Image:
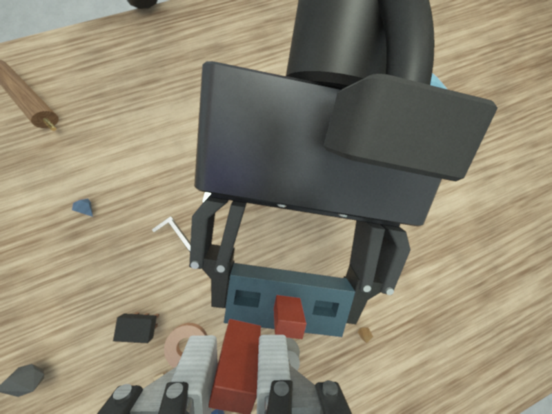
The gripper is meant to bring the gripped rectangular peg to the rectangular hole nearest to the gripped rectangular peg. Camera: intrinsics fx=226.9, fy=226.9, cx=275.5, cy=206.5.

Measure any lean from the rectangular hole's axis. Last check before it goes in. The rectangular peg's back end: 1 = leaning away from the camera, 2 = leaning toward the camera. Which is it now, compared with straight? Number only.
1
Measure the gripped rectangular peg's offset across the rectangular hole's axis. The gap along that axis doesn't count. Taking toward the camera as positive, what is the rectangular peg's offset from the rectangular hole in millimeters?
5.6 mm
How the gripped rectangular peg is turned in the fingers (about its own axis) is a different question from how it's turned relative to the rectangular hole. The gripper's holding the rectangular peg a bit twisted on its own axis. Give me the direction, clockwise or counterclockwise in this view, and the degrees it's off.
Clockwise, 15°
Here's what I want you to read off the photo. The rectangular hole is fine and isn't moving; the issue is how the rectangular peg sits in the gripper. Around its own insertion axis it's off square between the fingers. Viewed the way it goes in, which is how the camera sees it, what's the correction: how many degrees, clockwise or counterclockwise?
15 degrees counterclockwise
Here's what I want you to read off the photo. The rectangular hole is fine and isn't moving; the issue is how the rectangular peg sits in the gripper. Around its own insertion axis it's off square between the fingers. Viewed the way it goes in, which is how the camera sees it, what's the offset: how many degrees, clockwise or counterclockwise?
15 degrees clockwise
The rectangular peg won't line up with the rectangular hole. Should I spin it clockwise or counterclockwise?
Spin it 7° counterclockwise.
